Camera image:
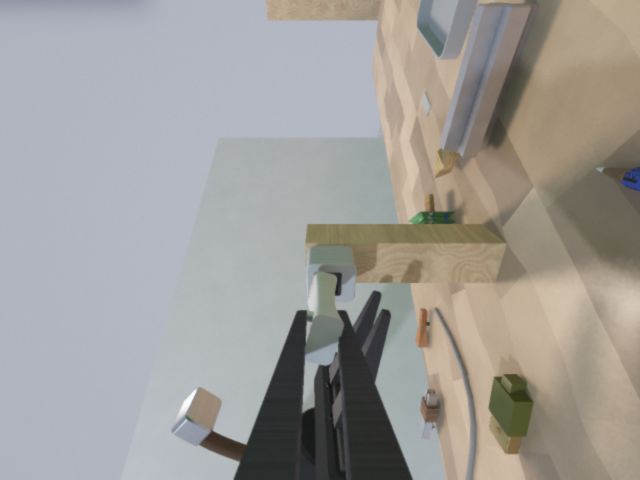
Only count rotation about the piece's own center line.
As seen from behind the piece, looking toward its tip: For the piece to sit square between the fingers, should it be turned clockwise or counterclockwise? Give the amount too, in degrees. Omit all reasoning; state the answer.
15° counterclockwise
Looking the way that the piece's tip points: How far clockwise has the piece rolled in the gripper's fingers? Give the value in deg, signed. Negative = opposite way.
15
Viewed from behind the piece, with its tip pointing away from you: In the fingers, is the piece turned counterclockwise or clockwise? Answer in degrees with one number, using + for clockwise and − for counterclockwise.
15
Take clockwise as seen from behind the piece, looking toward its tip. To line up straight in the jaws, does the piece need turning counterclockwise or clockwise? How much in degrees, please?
15° counterclockwise
